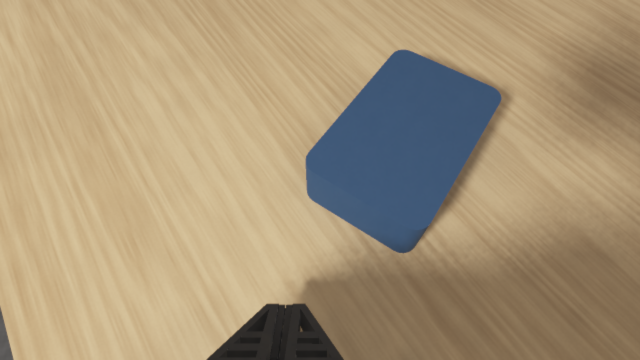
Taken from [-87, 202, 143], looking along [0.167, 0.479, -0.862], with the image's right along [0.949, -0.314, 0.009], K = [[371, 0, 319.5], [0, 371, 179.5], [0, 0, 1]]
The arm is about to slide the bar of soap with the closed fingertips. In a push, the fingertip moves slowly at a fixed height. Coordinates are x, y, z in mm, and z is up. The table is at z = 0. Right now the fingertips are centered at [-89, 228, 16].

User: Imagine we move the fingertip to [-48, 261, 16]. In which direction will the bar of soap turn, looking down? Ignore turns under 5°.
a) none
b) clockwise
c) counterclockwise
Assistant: a

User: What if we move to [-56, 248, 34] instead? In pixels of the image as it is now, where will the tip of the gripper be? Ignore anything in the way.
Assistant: [362, 206]
